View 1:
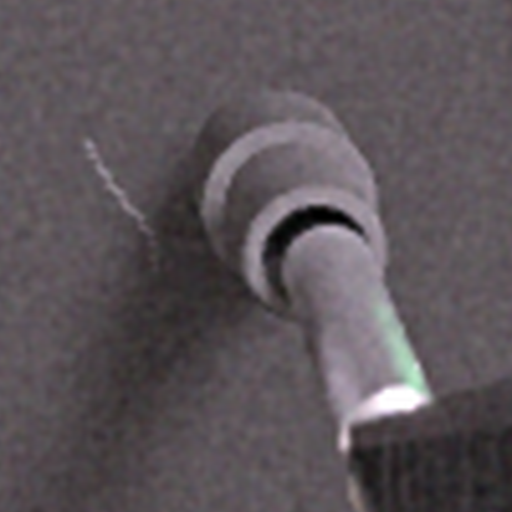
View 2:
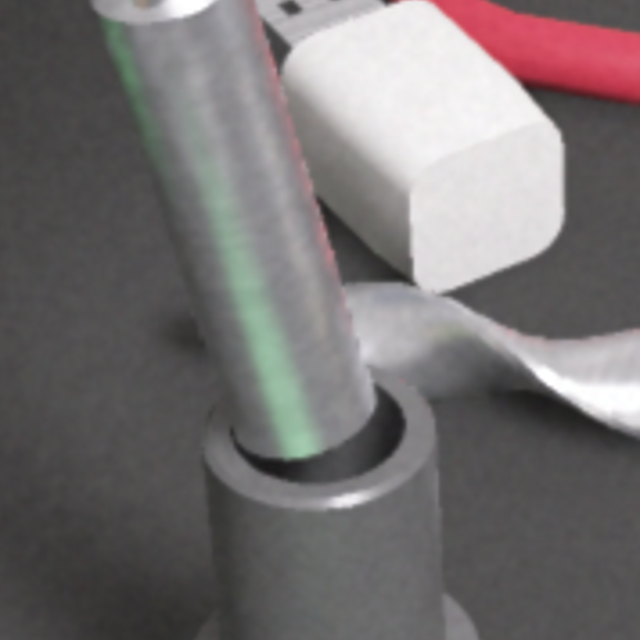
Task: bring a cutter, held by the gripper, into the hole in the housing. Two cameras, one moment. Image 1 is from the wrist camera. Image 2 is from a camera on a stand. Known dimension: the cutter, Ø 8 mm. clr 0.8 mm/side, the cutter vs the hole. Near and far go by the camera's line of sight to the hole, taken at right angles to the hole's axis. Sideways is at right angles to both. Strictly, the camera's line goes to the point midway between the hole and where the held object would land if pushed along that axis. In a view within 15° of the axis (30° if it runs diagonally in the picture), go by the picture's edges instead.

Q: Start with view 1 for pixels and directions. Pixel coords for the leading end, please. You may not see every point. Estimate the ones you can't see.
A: x=325, y=261
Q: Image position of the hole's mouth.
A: x=315, y=257
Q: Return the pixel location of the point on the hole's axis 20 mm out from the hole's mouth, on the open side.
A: x=350, y=325
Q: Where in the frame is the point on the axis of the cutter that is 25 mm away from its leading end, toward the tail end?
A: x=380, y=405
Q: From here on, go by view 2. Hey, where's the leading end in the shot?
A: x=308, y=423
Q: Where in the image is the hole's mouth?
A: x=318, y=427
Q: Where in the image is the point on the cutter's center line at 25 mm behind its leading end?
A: x=189, y=53
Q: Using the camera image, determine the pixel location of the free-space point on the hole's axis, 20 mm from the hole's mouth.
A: x=297, y=139
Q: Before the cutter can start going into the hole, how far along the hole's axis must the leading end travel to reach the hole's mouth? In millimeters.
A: 0.8 mm
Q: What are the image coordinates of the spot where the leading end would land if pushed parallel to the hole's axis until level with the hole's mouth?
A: x=309, y=434
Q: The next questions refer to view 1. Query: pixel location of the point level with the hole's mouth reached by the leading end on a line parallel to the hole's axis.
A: x=323, y=259
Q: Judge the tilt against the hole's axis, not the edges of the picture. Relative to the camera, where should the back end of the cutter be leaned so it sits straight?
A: Toward the camera
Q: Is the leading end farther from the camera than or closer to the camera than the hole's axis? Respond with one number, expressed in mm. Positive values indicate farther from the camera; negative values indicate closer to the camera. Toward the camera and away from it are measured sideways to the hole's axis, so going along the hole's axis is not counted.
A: 0.5
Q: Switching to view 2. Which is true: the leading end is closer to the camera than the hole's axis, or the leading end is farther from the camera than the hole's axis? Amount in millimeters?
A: closer, 0.5 mm
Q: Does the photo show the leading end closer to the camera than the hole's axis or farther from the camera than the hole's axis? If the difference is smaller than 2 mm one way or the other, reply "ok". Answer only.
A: ok
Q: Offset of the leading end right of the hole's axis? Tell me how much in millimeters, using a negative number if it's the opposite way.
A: -0.5
